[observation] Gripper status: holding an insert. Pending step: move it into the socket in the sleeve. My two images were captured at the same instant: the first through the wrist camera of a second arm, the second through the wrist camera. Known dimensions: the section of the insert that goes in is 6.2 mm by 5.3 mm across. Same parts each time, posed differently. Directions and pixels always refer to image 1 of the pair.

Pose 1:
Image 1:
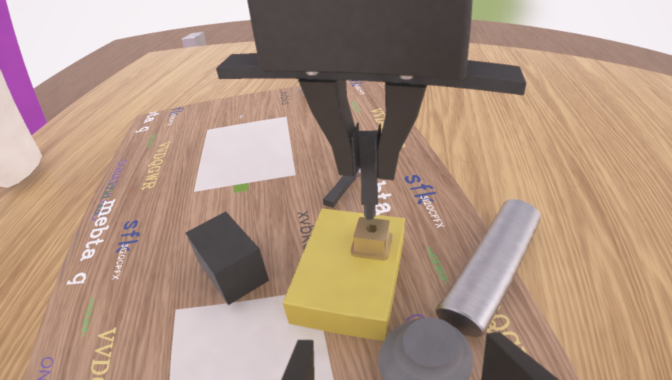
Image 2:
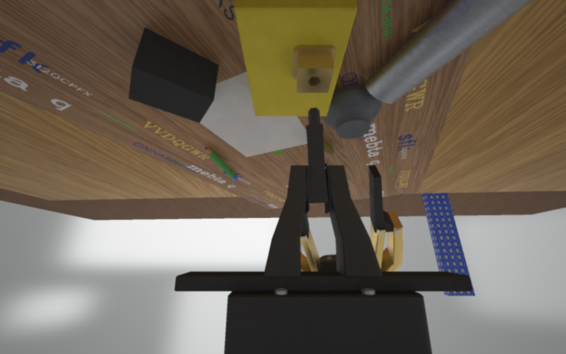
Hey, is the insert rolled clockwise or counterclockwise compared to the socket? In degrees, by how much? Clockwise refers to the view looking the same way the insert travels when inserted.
counterclockwise, 10°
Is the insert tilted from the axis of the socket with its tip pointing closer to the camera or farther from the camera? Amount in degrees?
farther, 2°
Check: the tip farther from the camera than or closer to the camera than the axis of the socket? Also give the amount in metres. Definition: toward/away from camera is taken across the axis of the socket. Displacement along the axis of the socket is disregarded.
closer, 0.0056 m
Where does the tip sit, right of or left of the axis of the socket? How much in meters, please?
left, 0.0012 m

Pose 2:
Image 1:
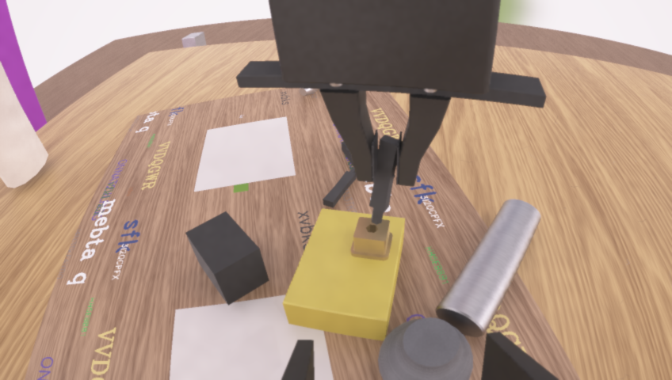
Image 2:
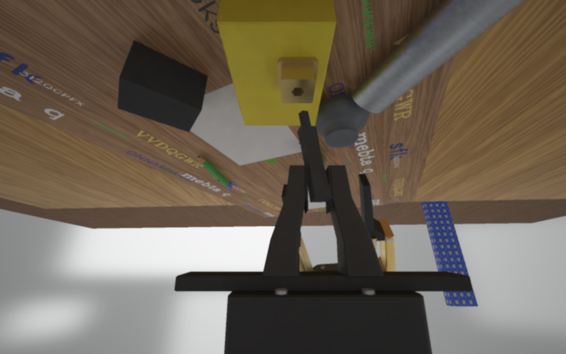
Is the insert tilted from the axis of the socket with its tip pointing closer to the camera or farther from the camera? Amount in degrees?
farther, 1°
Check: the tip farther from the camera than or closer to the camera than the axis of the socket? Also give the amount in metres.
closer, 0.0052 m
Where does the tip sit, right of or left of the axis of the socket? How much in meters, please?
right, 0.0023 m
